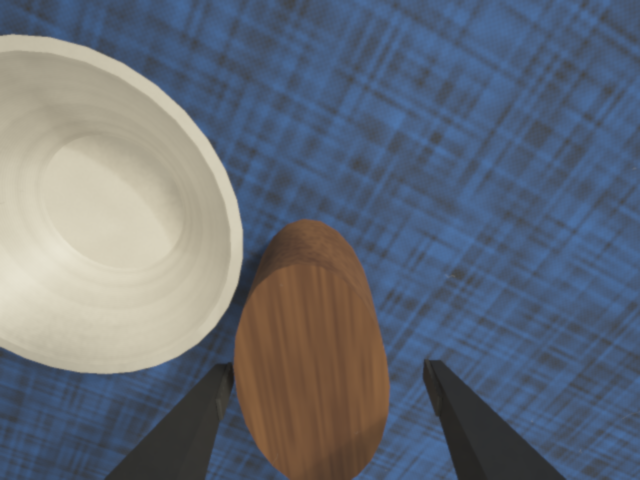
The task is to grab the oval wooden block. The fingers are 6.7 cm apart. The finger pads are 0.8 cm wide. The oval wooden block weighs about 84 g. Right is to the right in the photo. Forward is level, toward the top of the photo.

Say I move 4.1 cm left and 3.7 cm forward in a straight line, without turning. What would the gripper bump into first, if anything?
The bowl
